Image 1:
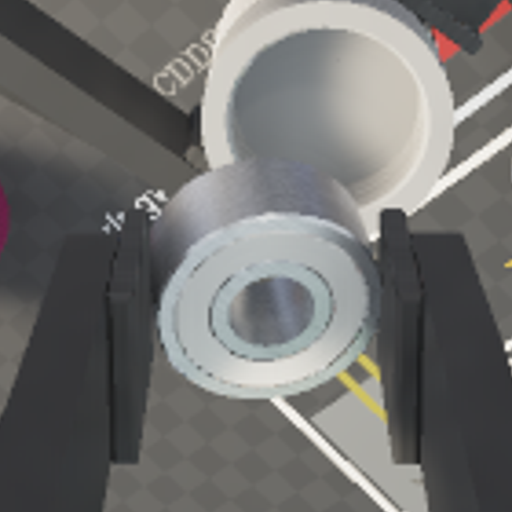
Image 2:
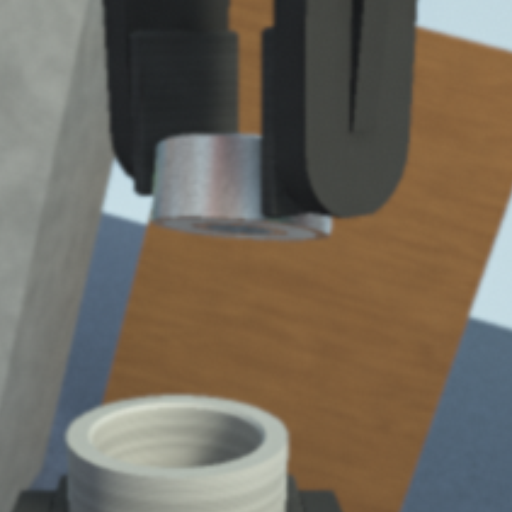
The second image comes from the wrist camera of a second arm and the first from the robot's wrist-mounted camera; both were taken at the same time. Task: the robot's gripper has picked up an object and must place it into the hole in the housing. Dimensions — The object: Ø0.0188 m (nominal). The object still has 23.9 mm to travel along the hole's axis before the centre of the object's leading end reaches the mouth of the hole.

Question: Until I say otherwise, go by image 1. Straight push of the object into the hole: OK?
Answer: Not yet. Tilt the object's tail end 11° left and 14° toward the camera, pivoting on its leading end. Move the object 6.2 mm right and 3.6 mm toward the camera. Then slide it straight in.
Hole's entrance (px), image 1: (327, 123)
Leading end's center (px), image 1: (256, 250)
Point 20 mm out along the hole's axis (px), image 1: (330, 196)
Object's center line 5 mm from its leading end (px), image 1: (265, 287)
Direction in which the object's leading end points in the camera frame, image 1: [-0.13, -0.46, 0.88]
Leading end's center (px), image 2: (239, 229)
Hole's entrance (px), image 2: (177, 432)
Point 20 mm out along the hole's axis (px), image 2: (177, 260)
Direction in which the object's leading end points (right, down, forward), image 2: [-0.08, 1.00, -0.02]
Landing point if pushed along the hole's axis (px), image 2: (236, 442)
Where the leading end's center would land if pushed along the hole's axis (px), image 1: (263, 156)
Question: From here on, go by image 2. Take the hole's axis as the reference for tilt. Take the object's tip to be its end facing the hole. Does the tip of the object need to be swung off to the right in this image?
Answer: Yes.
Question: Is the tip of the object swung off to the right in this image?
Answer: No.
